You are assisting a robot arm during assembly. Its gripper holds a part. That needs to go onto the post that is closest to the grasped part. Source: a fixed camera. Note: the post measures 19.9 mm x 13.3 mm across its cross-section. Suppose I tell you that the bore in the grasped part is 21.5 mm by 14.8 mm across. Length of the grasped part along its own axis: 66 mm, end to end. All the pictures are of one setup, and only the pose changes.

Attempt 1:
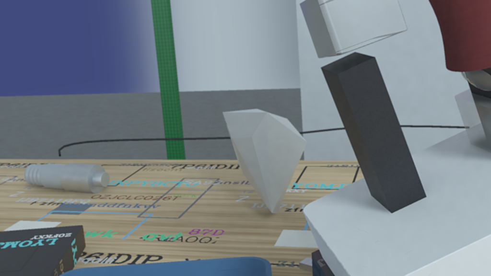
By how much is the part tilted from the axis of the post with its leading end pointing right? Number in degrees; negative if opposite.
-1.9

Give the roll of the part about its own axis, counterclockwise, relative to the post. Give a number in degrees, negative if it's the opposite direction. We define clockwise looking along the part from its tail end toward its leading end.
0.4

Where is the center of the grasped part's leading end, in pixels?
(360,45)

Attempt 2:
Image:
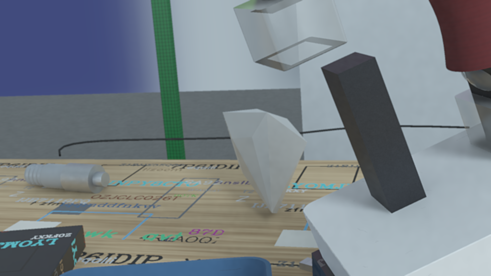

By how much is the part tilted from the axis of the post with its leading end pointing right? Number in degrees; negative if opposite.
-2.4

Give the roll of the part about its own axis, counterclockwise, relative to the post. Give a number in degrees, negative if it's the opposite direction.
8.3

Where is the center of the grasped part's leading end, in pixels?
(298,52)

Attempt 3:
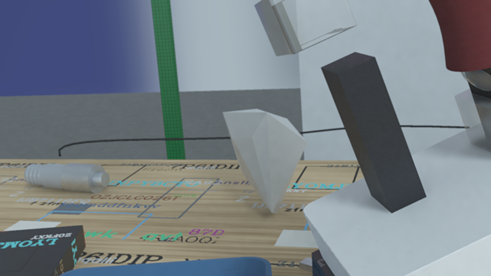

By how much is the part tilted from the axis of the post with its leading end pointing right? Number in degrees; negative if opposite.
1.4

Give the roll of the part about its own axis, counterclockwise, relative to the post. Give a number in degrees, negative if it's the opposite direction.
2.2

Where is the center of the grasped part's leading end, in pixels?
(314,41)

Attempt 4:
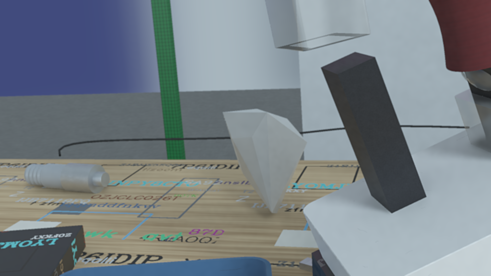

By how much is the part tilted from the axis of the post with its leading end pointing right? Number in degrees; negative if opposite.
-10.1

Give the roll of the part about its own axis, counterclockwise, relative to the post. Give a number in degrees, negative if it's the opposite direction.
6.6

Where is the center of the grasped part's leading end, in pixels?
(320,41)

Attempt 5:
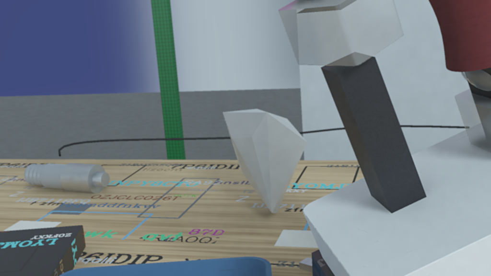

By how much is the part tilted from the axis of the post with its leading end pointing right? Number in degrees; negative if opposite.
-2.4

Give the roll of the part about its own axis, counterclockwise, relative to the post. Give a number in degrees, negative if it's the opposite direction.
24.9

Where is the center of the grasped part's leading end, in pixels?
(349,50)

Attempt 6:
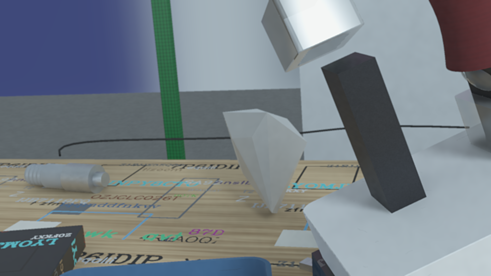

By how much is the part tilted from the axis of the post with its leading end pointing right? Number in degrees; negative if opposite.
4.6

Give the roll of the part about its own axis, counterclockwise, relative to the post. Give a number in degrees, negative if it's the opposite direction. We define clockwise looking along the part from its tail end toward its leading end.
4.1

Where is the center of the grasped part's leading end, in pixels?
(322,49)

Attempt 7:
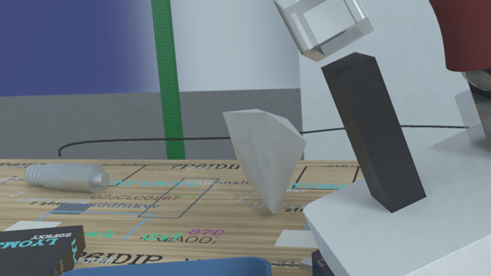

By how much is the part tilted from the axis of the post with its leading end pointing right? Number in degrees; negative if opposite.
6.9

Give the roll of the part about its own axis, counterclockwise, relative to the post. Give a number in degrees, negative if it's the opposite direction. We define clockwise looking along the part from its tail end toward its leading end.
-18.1

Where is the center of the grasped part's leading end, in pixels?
(340,41)

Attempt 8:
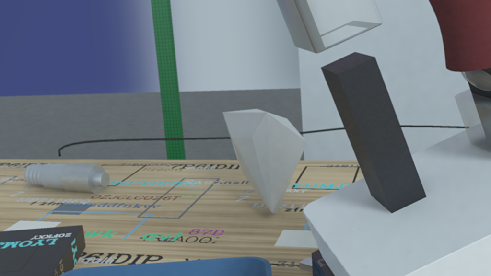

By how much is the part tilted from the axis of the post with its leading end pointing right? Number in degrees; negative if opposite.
0.0

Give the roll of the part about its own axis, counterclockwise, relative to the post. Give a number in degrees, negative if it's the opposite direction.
0.0

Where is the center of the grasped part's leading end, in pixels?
(336,35)
